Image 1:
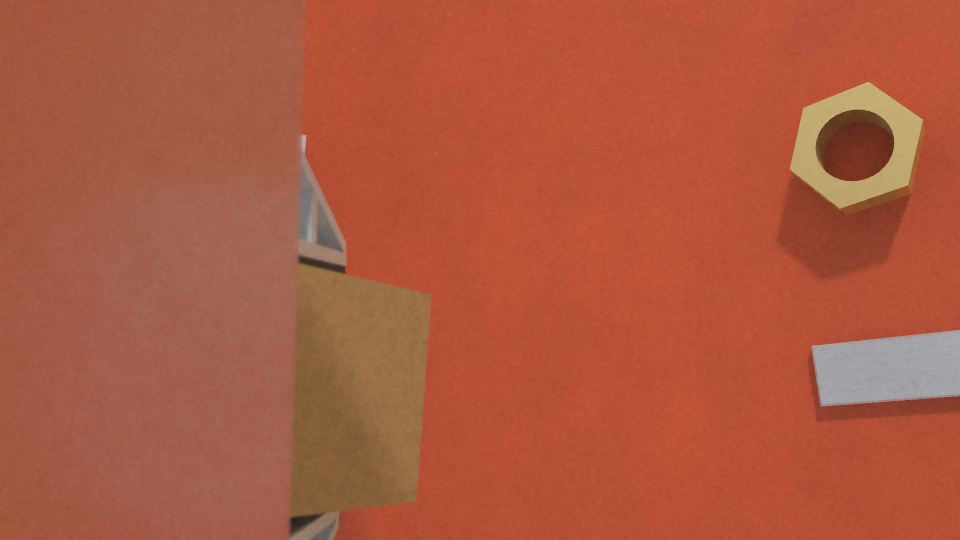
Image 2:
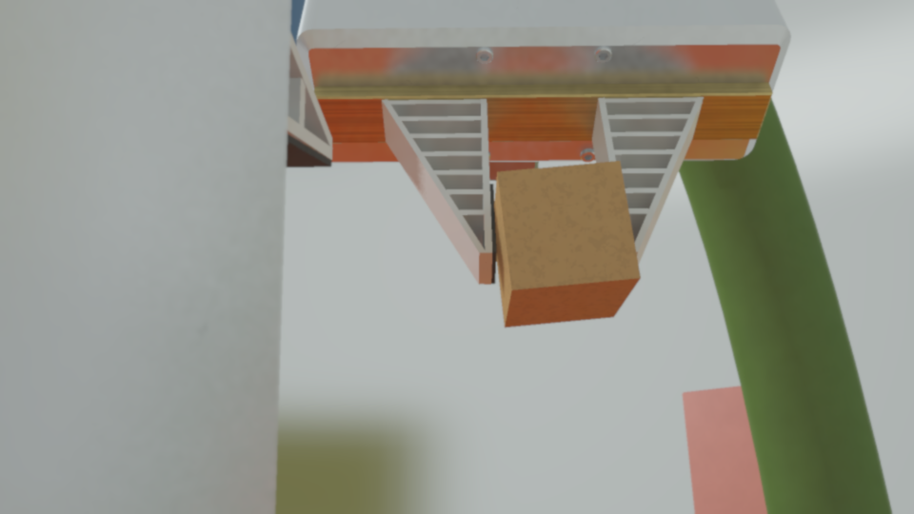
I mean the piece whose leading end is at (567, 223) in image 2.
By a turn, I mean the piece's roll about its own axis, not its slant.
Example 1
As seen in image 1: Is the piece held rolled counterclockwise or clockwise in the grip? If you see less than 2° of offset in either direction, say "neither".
clockwise
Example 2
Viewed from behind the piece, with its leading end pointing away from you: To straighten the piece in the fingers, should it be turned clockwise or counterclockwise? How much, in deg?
counterclockwise, 5.2°
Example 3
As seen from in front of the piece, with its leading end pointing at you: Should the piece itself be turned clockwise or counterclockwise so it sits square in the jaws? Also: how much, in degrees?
clockwise, 5.2°
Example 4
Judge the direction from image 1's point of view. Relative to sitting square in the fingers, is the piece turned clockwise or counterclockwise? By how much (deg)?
clockwise, 5.2°
